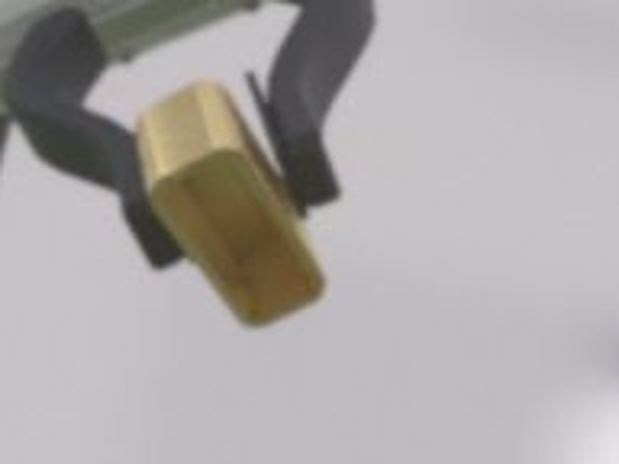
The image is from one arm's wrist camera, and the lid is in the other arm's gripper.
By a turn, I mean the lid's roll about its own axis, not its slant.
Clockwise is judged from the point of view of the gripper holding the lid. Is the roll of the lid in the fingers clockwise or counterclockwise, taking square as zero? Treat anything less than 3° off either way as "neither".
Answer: Clockwise
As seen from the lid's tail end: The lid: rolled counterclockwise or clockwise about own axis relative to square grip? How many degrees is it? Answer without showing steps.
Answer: Clockwise, 7°
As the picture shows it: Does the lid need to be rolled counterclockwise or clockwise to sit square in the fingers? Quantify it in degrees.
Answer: Clockwise, 7°
